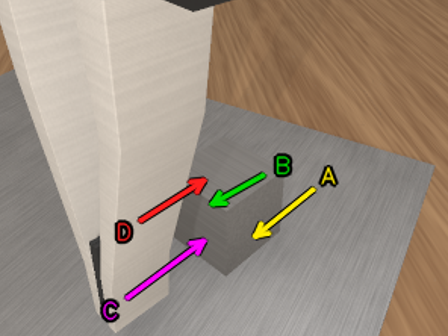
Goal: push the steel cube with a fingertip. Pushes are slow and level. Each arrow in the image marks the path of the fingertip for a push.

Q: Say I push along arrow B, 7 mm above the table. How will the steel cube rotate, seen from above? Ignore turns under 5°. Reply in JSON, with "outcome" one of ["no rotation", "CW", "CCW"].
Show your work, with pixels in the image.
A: The push goes from (263, 175) to (212, 203).
In the image, it goes mostly left.
The center of mass is at (225, 202). Projected to the push's height, it's at (225, 220).
The push's line passes above the center of mass.
Pushing left, above the center of mass, turns it counterclockwise.
Answer: {"outcome": "CCW"}
